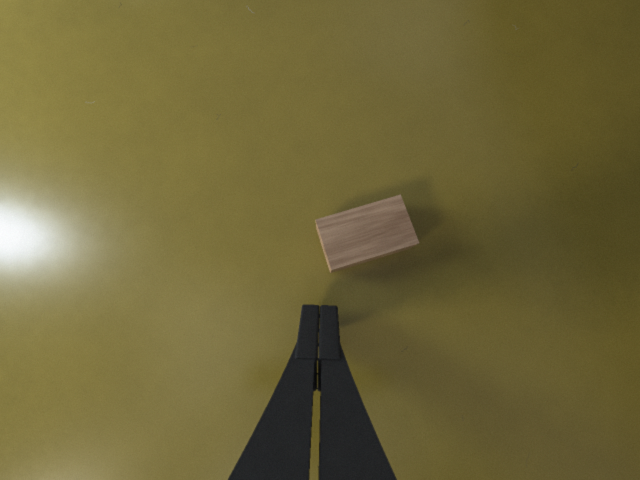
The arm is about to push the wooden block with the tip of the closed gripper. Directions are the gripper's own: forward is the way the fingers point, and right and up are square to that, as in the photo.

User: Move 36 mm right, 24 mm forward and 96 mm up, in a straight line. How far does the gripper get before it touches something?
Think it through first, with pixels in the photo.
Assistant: Path of the gripper's tip: (319, 319) to (396, 131)
Height above the table: 8 mm to 39 mm
After 25 mm, a finger hits the wooden block at (331, 270).
Answer: About 25 mm

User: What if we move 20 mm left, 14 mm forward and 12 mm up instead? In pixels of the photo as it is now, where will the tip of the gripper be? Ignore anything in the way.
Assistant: (285, 286)
